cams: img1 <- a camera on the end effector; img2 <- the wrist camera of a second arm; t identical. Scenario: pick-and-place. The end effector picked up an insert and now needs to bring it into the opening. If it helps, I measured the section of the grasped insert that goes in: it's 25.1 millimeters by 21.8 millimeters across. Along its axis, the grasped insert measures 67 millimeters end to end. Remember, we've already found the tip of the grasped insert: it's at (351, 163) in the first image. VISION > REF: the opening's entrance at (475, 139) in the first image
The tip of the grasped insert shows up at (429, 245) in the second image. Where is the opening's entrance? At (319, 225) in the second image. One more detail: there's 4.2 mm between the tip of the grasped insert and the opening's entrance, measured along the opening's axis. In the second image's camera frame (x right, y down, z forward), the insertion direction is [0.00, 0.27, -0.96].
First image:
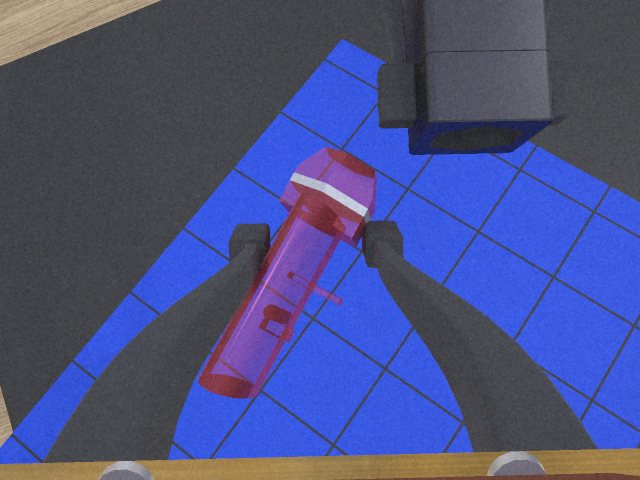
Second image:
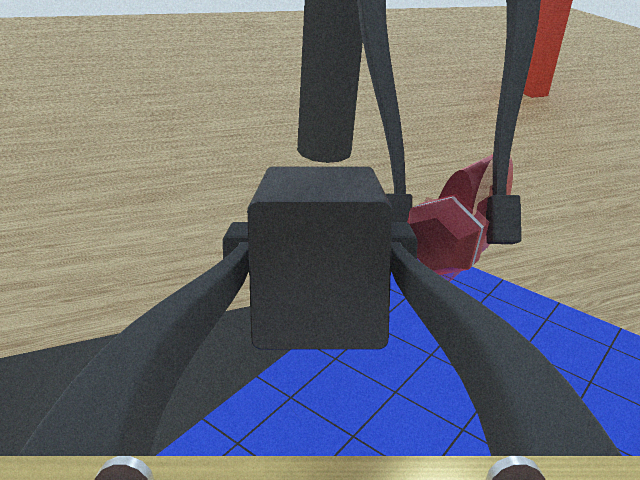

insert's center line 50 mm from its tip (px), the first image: (261, 328)
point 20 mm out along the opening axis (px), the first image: (478, 215)
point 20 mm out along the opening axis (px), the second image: (319, 209)
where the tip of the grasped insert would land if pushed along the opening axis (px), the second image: (432, 249)
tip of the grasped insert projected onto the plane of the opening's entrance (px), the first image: (351, 148)

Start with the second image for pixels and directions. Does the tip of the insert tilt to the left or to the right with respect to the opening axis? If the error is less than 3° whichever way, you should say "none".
left

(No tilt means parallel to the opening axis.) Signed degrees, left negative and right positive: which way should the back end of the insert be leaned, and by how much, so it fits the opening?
-28°

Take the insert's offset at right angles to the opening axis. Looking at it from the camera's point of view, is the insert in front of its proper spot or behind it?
behind

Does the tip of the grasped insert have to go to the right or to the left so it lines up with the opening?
left

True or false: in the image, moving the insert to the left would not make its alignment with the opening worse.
True

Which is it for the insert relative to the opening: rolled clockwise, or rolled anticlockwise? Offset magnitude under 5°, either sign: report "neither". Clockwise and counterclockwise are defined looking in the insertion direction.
anticlockwise

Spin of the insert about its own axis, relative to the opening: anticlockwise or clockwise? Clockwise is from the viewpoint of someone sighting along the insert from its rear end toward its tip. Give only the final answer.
anticlockwise

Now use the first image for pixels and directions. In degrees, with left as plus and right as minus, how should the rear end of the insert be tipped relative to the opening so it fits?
-29°

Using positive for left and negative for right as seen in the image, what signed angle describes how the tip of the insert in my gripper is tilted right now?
-29°
